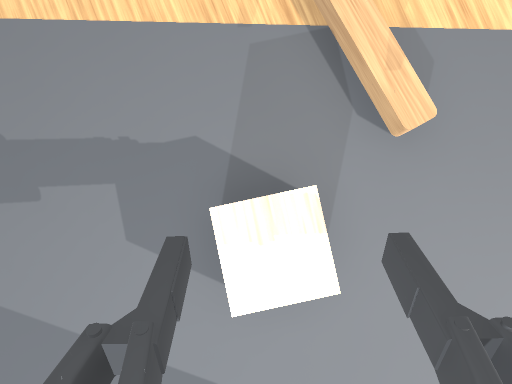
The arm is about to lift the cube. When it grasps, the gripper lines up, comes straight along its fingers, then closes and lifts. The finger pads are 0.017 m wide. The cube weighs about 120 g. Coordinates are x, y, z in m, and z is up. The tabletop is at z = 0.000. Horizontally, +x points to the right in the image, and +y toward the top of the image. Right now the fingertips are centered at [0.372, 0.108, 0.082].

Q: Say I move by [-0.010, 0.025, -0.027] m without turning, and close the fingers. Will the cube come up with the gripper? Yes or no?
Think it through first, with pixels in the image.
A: Open fingertips: [180, 197] and [345, 195]
Their height above the table: 0.055 m
Way in: clear.
The fingers overlap it by 0.010 m from their tips.
Width at the pads: 0.060 m
Once gripped, the pads press on it about 5° from head-on.
Weight: about 120 g
Center of mass: [272, 244]
The pads can hold that.
Answer: Yes

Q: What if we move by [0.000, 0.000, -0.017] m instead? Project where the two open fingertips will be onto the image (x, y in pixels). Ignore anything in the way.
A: [196, 246] and [371, 243]

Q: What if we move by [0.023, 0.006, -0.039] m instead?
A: [243, 232] and [398, 229]
